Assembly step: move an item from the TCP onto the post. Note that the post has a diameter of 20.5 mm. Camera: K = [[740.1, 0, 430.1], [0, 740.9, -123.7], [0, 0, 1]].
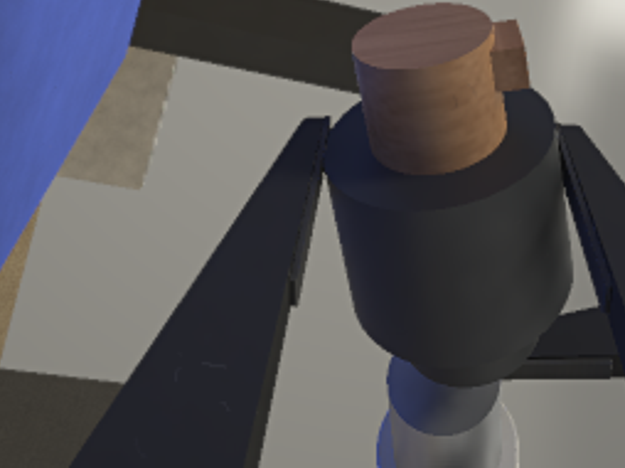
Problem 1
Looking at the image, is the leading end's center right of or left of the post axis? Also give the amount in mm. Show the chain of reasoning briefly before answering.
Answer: Leading end at (470, 325), post at (443, 375)
Gap along the axis ≈ 10.2 mm
Pushed straight on, it lands at (472, 364)
Its miss has a component of 29.2 px right
Scale that way ≈ 5.52 px/mm
Offset = 29.2 / 5.52 = 5.3 mm
So: Right, 5.3 mm

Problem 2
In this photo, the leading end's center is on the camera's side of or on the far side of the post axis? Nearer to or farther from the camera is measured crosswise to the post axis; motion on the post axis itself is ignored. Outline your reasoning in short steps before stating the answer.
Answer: Leading end at (470, 325), post at (443, 375)
Gap along the axis ≈ 10.2 mm
Pushed straight on, it lands at (472, 364)
Its miss has a component of 9.4 px away from the camera
Scale that way ≈ 5.44 px/mm
Offset = 9.4 / 5.44 = 1.7 mm
So: Far side

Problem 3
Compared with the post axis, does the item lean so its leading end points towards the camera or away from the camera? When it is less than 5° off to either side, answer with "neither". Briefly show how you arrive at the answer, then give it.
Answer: If it were straight, the item would be seen about 38° from end-on
It's seen about 45° from end-on
Its tail end leans 45 - 38 = 7° away from the camera, so its leading end points towards the camera
So: Towards

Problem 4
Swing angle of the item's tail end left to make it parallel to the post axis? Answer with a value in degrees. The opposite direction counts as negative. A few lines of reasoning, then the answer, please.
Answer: Leading end at (470, 325)
50 mm back along its center line: (428, 71)
If it were straight, that would be at (462, 91)
The difference has a component of 32.9 px left
At about 6.37 px/mm, that's 32.9 / 6.37 = 5.2 mm
Its tail end leans asin(5.2 / 50) = 6° that way, so its leading end points right
So: -6
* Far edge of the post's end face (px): (441, 323)
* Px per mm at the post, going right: 5.6
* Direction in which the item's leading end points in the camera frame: [0.15, 0.96, 0.24]
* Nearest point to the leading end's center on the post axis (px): (441, 335)
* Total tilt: 10°
